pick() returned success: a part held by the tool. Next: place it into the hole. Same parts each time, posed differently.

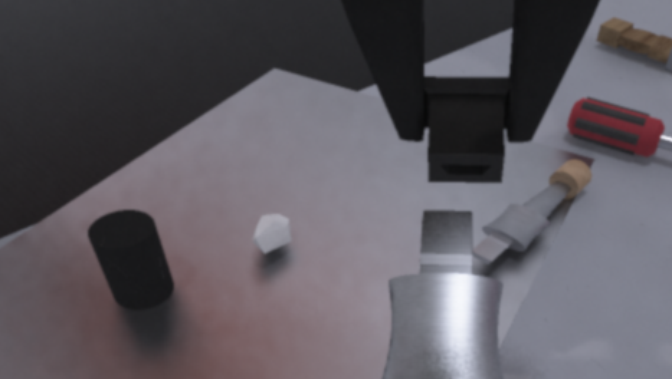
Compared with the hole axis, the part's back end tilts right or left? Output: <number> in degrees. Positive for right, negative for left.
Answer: 0

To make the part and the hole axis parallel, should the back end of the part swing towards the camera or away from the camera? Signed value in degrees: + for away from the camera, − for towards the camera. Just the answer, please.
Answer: 0

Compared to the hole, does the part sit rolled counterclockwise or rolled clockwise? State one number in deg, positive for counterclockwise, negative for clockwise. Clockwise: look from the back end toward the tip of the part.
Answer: -1

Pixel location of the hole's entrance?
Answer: [465, 169]

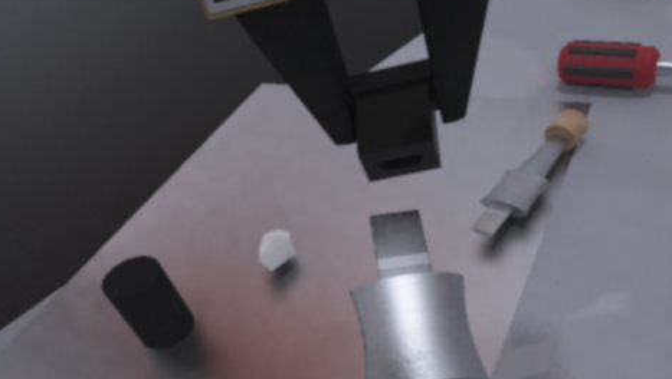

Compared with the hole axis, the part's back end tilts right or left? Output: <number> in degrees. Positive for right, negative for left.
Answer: 6

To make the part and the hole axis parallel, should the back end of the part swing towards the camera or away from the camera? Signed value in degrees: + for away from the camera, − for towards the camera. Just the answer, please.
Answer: 2

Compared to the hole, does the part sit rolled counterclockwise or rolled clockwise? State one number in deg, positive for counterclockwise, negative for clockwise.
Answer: -13

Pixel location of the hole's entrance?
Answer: [400, 163]

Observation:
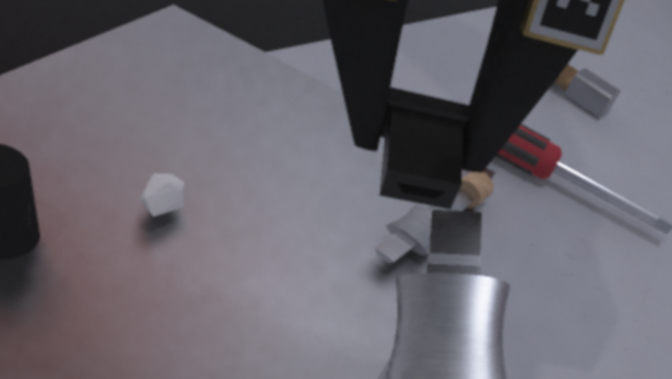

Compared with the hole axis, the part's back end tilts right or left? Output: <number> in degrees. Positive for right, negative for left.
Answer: -2

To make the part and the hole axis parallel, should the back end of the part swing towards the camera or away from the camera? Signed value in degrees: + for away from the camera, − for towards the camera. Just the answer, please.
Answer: 2

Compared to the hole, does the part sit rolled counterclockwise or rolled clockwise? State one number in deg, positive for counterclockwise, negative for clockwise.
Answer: 16

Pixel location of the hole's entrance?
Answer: [420, 191]

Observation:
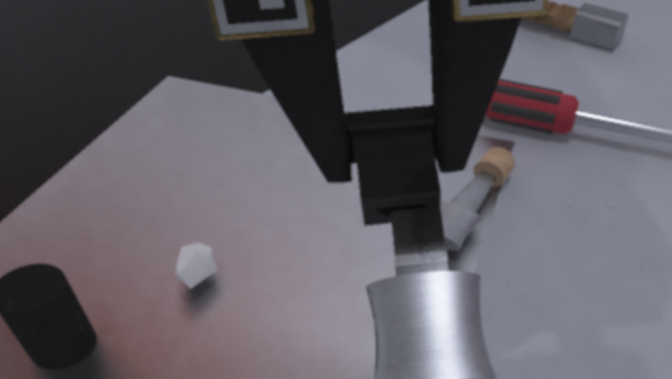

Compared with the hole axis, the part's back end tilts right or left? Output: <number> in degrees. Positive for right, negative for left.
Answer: -2

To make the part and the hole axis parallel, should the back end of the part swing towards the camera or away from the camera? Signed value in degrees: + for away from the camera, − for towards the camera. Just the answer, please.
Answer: 2

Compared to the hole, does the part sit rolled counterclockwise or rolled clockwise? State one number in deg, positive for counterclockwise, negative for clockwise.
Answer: 2

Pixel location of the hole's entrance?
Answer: [401, 210]

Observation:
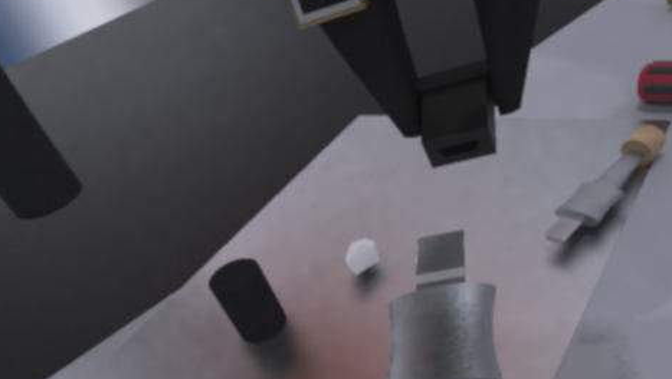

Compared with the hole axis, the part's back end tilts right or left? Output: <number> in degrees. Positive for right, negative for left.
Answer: 1

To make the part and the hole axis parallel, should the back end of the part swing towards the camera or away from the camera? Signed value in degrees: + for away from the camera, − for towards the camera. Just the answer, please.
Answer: 7

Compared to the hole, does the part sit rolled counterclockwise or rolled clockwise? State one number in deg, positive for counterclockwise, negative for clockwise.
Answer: -3

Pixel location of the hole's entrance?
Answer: [459, 149]

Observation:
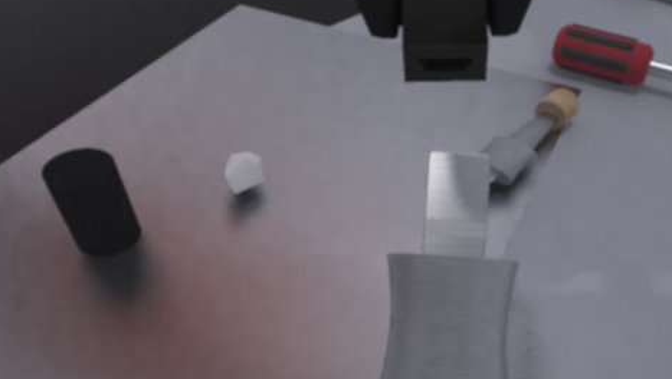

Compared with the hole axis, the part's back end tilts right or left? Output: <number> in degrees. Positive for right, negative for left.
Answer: -6

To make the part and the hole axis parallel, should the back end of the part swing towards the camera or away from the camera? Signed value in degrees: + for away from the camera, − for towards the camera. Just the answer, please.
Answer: -27

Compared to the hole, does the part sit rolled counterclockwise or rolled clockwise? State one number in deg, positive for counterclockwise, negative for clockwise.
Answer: 0

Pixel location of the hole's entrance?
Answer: [445, 65]

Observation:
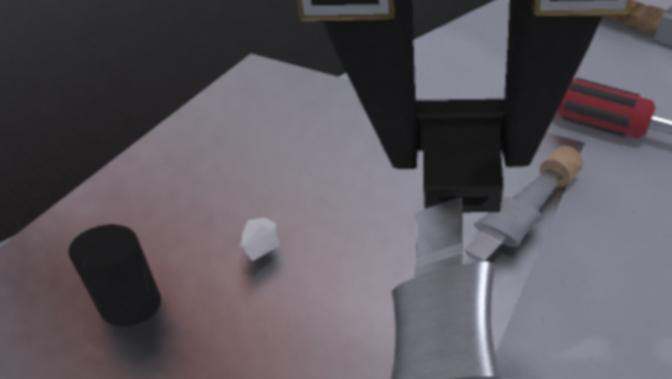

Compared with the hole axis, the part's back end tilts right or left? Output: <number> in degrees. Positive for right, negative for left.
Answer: -1

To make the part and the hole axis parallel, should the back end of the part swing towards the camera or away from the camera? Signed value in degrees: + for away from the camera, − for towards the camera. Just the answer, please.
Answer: 1

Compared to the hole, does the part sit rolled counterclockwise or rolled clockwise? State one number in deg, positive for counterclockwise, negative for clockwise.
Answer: 28

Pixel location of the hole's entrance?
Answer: [463, 201]
